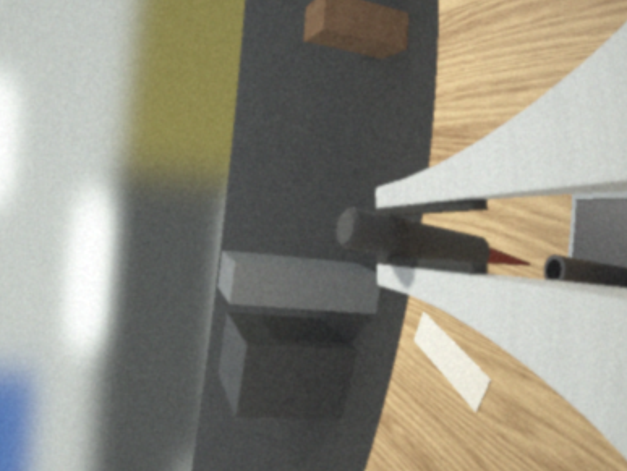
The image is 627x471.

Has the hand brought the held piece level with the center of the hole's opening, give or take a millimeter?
no
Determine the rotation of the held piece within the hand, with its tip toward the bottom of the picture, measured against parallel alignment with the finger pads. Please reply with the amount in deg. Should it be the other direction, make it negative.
8
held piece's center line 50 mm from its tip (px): (416, 240)
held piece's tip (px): (529, 264)
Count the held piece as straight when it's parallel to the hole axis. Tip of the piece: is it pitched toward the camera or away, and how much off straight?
Away, 7°
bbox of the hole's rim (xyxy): [546, 258, 561, 281]
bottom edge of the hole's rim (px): (552, 281)
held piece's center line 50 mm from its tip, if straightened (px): (403, 247)
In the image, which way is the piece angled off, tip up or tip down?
Tip down
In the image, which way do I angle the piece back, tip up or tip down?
Tip up
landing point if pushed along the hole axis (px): (569, 270)
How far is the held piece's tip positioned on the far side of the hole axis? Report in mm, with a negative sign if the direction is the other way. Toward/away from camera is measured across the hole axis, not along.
-7.5
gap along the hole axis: 21.3 mm
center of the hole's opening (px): (553, 270)
